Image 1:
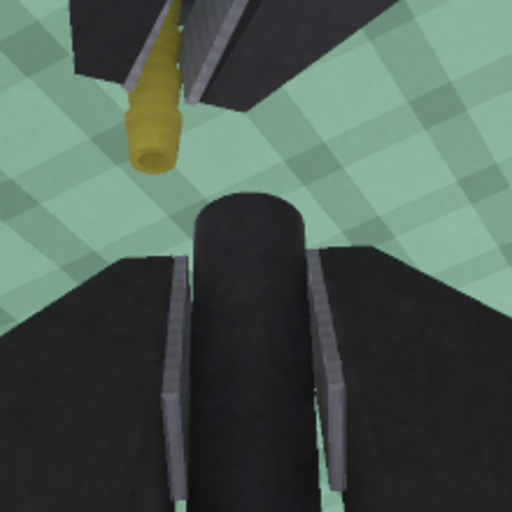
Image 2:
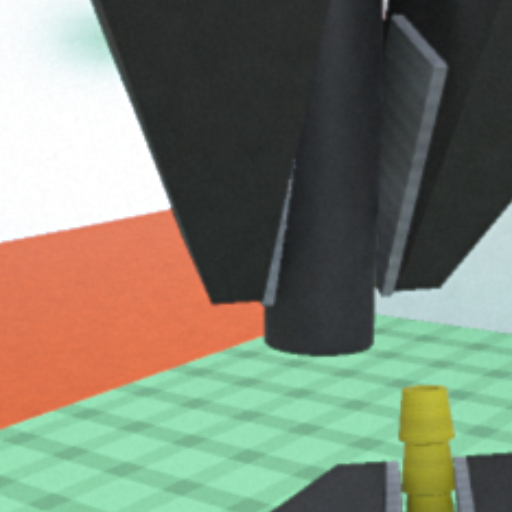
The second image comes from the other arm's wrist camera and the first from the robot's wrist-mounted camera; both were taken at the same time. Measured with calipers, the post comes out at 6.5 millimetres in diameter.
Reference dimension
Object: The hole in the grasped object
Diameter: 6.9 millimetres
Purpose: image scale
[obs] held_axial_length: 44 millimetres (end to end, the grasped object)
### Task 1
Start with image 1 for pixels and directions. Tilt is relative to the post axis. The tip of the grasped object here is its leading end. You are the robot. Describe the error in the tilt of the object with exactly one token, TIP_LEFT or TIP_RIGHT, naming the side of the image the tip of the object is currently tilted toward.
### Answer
TIP_RIGHT
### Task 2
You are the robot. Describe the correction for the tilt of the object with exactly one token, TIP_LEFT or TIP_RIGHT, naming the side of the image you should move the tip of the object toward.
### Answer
TIP_LEFT
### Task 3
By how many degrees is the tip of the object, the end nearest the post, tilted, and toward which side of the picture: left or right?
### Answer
2° to the right
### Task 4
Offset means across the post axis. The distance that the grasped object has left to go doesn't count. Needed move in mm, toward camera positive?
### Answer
5 mm
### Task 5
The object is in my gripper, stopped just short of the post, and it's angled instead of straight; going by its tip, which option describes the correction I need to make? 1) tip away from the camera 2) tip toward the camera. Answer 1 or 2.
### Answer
2
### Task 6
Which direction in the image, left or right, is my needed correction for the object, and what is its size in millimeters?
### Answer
Left, 10 mm
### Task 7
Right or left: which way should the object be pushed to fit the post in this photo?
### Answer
It should be pushed to the left.
